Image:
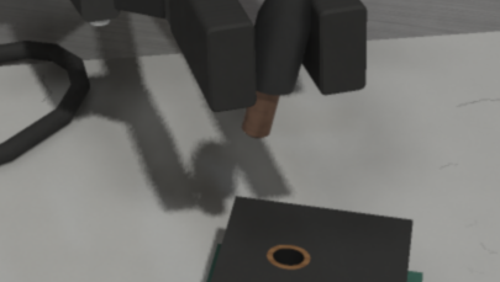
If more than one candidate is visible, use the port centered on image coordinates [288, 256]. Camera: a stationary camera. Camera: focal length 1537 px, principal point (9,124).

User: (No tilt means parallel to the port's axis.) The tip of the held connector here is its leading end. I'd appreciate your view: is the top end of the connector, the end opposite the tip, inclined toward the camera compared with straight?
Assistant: No

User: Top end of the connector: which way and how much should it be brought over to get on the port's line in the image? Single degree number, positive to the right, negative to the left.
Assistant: -9.0°

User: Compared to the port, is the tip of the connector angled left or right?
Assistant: Left.

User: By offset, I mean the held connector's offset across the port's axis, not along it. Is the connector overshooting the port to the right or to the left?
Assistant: left

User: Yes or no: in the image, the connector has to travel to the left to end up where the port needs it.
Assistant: No

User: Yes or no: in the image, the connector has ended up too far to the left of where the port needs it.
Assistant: Yes

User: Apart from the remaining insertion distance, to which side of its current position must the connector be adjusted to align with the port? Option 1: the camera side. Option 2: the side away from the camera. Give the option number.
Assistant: 1
